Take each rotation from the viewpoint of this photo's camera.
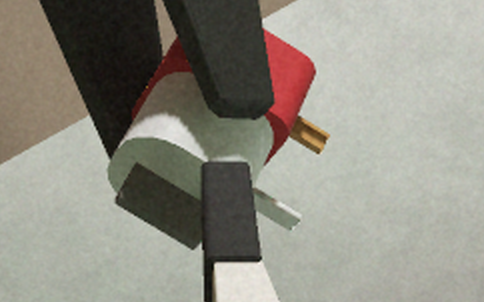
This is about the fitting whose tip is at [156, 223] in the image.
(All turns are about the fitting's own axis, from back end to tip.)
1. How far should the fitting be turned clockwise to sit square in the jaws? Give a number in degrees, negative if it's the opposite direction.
11.3
